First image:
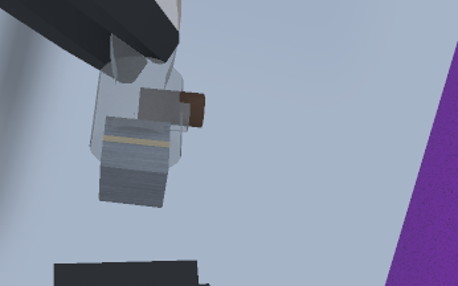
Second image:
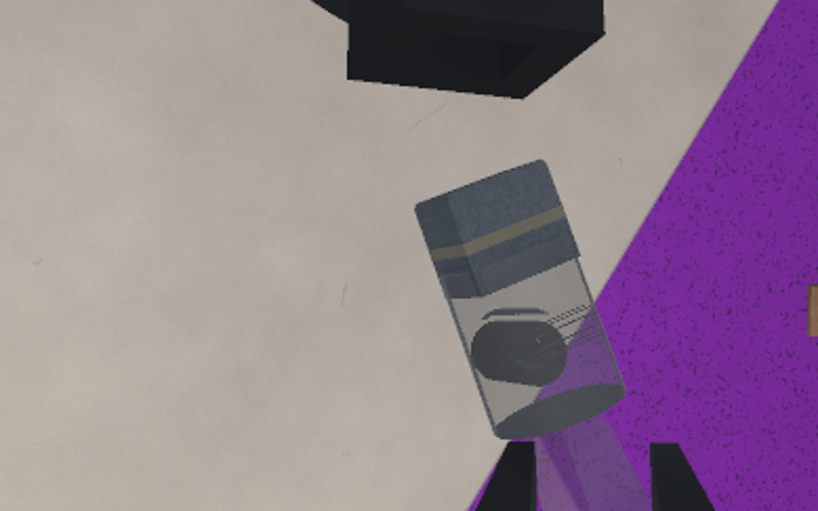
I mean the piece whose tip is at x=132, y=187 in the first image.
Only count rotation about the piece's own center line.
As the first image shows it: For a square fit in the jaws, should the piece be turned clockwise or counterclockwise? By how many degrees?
clockwise, 26°
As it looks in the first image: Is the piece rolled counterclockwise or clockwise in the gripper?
counterclockwise
